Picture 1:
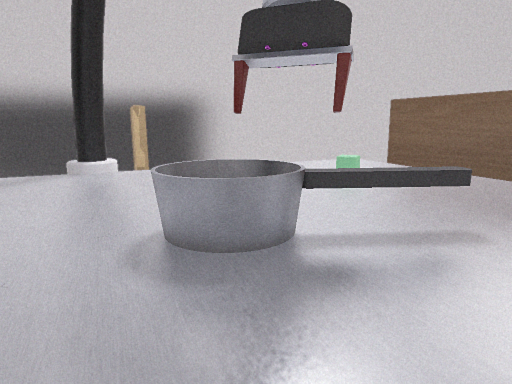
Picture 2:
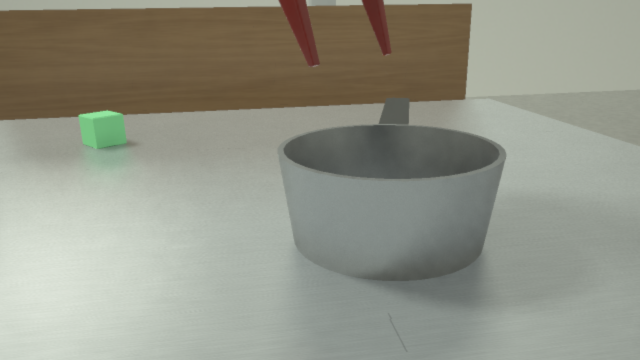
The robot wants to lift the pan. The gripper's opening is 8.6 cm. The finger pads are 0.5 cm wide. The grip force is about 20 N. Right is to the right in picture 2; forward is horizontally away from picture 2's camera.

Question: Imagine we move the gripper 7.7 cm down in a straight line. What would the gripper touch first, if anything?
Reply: The pan
